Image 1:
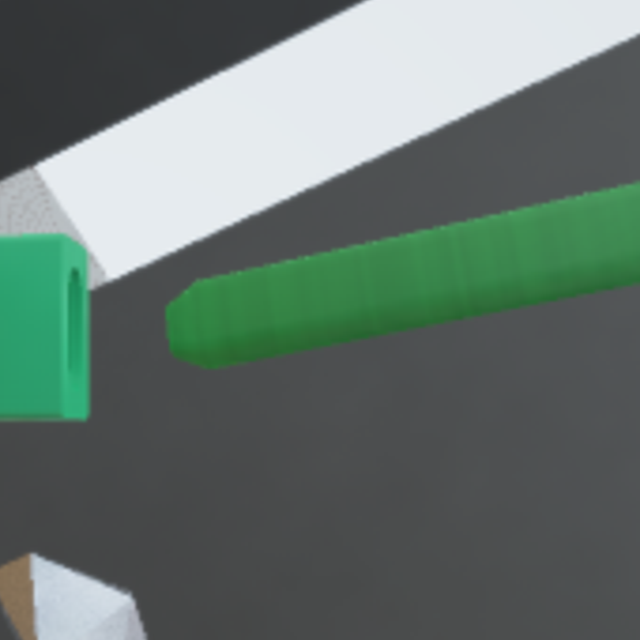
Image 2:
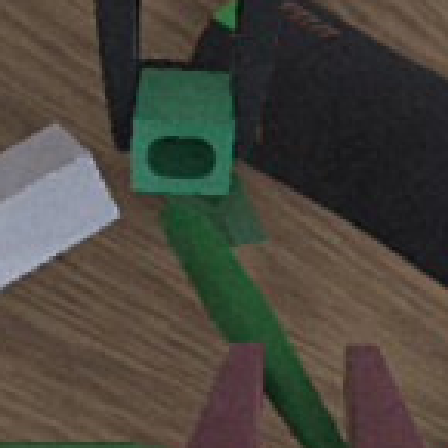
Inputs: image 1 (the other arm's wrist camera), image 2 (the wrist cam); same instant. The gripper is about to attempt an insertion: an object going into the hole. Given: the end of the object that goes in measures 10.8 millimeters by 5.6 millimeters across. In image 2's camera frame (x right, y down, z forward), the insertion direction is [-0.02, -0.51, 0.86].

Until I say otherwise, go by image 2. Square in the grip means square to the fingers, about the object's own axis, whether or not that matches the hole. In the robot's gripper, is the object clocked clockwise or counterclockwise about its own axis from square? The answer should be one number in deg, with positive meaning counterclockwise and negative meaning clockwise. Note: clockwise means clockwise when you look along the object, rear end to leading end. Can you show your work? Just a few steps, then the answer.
Across its leading end, its midline runs from (177, 223) to (182, 208)
Square in the fingers, that would run from (179, 224) to (179, 207)
So it's rolled about 19° clockwise
Final answer: -19
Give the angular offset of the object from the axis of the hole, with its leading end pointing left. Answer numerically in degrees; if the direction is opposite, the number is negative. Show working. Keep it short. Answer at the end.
Leading end at (179, 215)
50 mm back along its center line: (231, 297)
If it were straight, that would be at (174, 335)
The difference has a component of 54.7 px right
At about 6.17 px/mm, that's 54.7 / 6.17 = 8.9 mm
Its rear end leans asin(8.9 / 50) = 10° that way, so its leading end points left
Final answer: 10
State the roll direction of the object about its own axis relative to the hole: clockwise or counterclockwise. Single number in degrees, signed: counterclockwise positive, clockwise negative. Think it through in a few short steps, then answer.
Across its leading end, its midline runs from (177, 223) to (182, 208)
Matched to the hole, that would run from (179, 224) to (180, 207)
So it's rolled about 16° clockwise
Final answer: -16
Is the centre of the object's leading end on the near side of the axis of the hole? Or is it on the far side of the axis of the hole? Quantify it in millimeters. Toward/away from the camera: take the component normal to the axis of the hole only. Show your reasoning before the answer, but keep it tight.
Image 2: leading end at (179, 215), hole at (181, 158)
Image 1: leading end at (171, 331), hole at (75, 329)
Let g be the gap along the axis, d the offset away from image 2's camera, and s the offset to the right in image 2
s ≈ 0.1 mm
In image 2 it looks 11.3 mm out along the axis: 0.34 g + 0.94 d = 11.3
In image 1 it looks 11.3 mm out along the axis: 0.98 g + 0.2 d + 0.01 s = 11.3
Solving: g = 9.8 mm, d = 8.5 mm
Final answer: 8.5 mm to the far side
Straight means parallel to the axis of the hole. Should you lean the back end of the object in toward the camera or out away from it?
away
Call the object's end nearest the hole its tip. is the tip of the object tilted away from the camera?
yes
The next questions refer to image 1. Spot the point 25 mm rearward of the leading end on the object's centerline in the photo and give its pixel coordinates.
(385, 286)
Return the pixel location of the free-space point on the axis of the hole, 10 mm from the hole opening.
(163, 328)
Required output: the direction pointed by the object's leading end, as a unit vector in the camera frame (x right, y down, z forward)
[-0.92, 0.18, 0.34]
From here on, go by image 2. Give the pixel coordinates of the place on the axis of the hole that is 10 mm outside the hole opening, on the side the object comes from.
(180, 176)
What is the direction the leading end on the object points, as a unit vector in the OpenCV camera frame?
[-0.20, -0.39, 0.90]
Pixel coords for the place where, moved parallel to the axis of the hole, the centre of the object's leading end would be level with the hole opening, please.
(180, 197)
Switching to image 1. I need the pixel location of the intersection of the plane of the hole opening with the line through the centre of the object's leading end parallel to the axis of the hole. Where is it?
(89, 333)
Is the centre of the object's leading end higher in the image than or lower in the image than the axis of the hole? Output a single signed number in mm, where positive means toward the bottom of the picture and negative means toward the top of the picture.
0.4
